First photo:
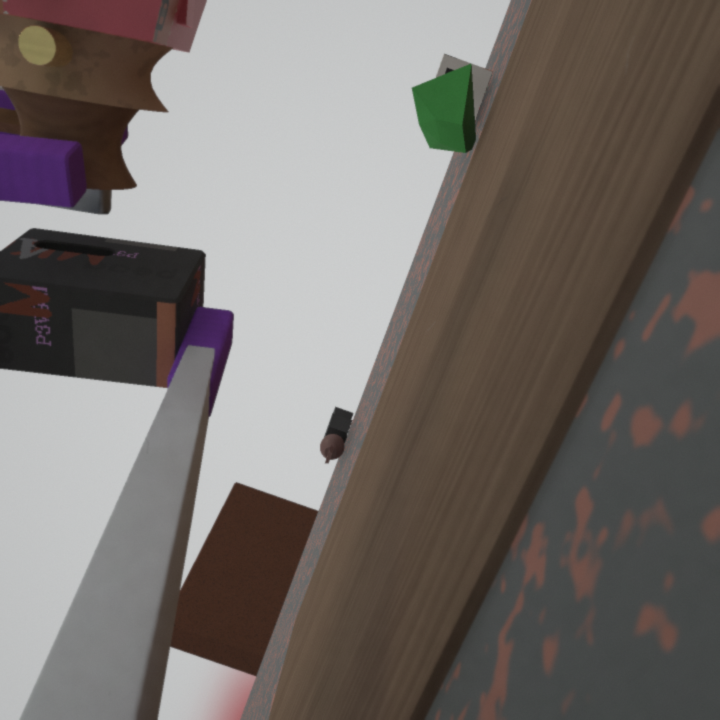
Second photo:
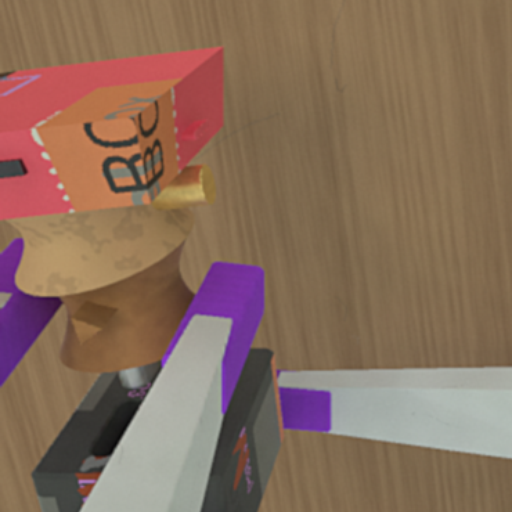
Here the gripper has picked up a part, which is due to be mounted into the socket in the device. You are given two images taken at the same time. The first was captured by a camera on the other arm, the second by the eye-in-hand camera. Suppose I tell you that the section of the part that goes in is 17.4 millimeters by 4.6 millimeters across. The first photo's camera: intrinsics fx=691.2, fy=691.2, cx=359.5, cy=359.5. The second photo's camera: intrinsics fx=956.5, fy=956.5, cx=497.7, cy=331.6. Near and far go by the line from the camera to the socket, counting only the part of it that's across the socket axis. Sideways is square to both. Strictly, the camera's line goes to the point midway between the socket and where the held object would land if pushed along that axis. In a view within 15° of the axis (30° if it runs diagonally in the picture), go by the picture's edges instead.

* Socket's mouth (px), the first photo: (75, 248)
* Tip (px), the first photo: (70, 207)
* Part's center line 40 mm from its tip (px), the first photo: (75, 8)
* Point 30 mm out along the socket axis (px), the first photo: (68, 116)
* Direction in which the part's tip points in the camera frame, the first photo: [-0.17, 0.92, 0.34]
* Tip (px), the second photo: (149, 365)
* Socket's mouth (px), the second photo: (118, 426)
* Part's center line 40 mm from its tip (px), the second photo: (77, 148)
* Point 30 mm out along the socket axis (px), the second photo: (85, 279)
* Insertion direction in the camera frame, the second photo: [-0.01, 0.87, 0.50]
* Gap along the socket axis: 12.0 mm
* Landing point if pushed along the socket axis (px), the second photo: (160, 420)
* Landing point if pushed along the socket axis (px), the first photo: (73, 259)

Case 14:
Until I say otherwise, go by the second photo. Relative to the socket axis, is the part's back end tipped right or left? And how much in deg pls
Left, 6°

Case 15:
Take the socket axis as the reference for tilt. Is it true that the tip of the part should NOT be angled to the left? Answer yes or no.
no

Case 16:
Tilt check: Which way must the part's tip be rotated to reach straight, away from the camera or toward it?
The tip must be rotated 5° away from the camera.

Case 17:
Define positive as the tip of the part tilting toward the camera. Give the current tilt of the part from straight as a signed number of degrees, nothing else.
5

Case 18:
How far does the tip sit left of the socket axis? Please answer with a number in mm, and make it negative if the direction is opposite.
-7.1

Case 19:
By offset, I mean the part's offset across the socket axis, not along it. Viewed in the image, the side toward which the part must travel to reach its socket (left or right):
Left

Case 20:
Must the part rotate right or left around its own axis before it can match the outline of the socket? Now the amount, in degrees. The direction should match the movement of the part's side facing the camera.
0°

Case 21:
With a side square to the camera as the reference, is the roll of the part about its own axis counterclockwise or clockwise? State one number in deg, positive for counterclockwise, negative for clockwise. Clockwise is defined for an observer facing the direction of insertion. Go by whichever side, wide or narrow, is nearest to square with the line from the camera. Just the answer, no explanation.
-27
